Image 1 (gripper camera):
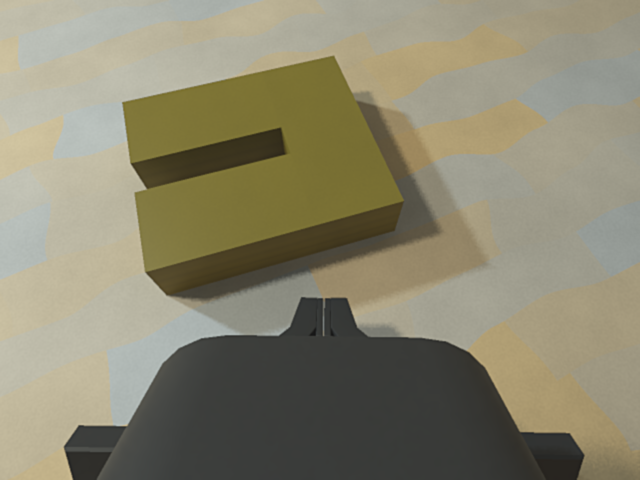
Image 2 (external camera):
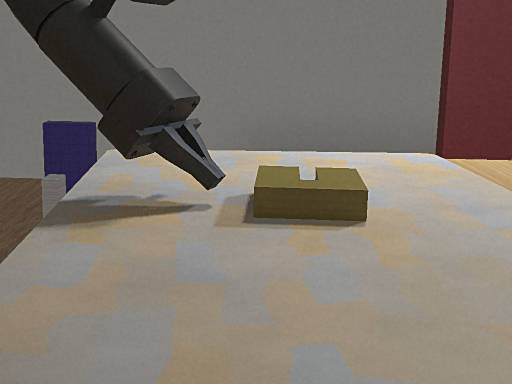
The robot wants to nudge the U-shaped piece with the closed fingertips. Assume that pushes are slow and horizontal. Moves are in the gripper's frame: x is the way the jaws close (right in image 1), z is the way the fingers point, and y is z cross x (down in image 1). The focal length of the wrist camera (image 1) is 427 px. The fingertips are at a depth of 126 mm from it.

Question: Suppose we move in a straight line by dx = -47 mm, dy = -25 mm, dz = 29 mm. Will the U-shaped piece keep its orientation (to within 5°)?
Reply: No.

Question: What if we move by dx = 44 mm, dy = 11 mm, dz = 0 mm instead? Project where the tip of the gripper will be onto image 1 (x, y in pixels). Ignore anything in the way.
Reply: (466, 347)

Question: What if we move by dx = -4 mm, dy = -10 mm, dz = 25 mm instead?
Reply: (312, 251)
